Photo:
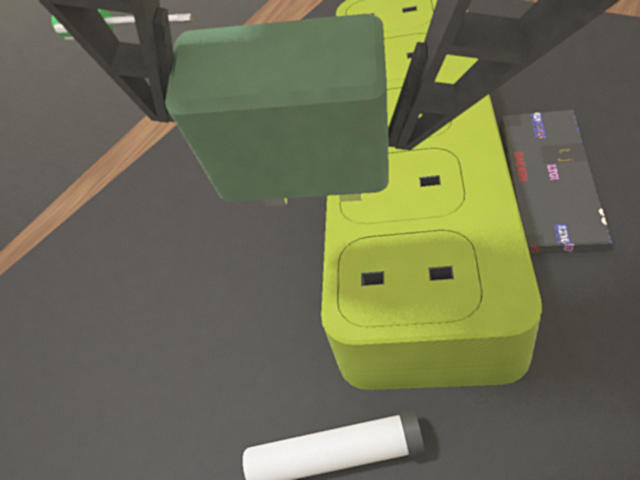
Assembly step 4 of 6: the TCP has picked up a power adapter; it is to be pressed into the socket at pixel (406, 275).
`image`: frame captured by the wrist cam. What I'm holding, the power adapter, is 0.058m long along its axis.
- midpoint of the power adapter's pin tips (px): (313, 198)
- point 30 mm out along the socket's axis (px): (398, 214)
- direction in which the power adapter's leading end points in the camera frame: [0.13, 0.42, 0.90]
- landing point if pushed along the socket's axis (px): (333, 265)
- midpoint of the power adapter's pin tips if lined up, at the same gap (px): (397, 206)
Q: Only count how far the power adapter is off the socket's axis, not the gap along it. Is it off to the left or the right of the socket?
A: left
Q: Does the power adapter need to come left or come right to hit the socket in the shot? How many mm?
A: Right, 22.9 mm
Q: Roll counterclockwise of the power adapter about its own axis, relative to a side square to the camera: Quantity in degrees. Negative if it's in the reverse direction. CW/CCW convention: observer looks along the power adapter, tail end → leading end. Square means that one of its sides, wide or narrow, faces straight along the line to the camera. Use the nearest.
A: -14
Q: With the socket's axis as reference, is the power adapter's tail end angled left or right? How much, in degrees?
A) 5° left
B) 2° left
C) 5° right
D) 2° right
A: D
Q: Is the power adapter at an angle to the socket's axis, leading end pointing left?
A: yes
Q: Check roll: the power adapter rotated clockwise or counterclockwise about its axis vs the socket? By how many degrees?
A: 0°
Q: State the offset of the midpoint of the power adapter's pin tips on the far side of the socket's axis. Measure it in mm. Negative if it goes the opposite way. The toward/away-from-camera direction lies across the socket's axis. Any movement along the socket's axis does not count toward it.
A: 10.6
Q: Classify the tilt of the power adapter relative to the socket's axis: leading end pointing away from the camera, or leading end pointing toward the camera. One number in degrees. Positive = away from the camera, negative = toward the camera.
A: 15
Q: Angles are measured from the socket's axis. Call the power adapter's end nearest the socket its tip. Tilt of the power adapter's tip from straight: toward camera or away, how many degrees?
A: Away, 15°
